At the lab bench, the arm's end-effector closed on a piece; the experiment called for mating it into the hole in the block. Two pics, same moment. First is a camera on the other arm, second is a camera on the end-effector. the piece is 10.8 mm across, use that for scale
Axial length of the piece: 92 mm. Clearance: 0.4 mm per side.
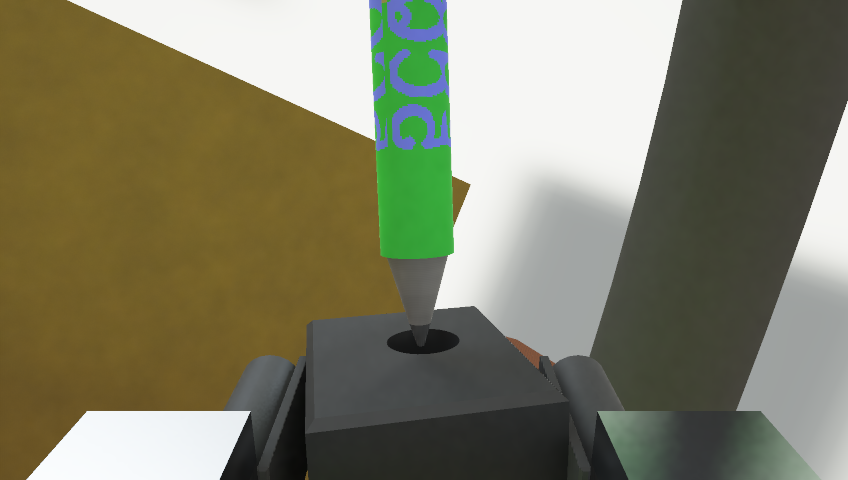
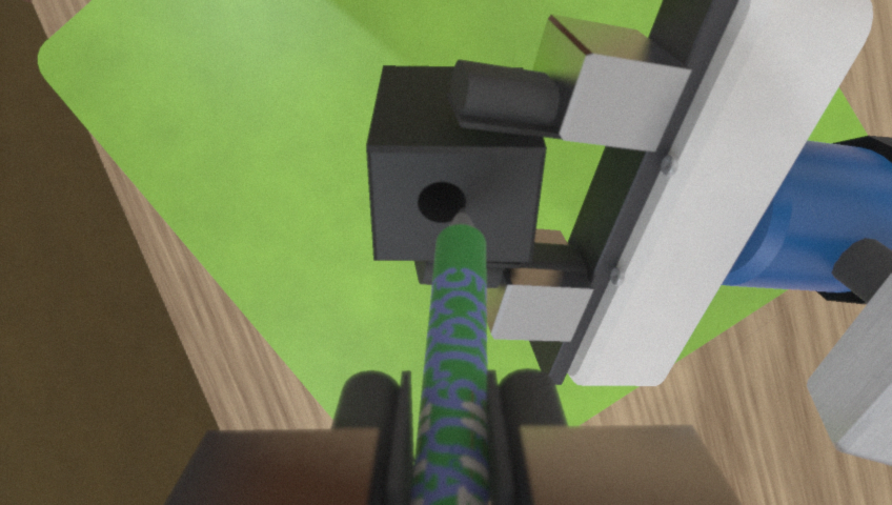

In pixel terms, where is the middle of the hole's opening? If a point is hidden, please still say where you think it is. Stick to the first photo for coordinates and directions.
[423, 340]
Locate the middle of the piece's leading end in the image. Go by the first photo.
[420, 345]
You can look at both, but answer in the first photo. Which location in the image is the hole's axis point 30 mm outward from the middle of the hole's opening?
[416, 149]
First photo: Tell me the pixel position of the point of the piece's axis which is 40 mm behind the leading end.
[410, 70]
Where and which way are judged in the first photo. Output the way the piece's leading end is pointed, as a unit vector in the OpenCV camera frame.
[0.04, 0.99, 0.13]
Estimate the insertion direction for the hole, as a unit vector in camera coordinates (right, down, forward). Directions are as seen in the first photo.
[0.03, 0.98, 0.18]
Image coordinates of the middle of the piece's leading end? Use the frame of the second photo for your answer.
[462, 210]
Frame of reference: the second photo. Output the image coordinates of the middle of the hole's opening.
[441, 202]
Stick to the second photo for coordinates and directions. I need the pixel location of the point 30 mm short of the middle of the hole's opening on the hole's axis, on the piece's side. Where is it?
[441, 285]
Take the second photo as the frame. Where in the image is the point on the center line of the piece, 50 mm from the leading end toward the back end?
[455, 369]
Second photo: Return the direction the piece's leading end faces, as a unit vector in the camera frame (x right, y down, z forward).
[0.05, -0.59, 0.80]
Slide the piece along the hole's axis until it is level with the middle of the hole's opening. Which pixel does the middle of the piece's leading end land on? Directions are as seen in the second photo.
[462, 207]
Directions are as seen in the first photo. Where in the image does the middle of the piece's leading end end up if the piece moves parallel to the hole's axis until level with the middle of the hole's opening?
[421, 352]
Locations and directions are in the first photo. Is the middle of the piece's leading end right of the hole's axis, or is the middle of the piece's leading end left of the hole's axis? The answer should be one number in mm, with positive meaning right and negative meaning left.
-0.4
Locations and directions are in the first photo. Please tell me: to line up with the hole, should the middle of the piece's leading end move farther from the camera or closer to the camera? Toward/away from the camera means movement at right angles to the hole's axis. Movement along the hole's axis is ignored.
farther
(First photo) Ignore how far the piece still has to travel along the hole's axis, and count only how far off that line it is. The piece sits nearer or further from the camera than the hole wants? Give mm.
Nearer, 5.0 mm.
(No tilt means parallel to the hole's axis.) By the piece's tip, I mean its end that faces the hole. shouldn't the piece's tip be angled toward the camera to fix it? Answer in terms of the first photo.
no
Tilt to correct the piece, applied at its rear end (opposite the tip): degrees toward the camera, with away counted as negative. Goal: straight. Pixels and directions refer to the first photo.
3°
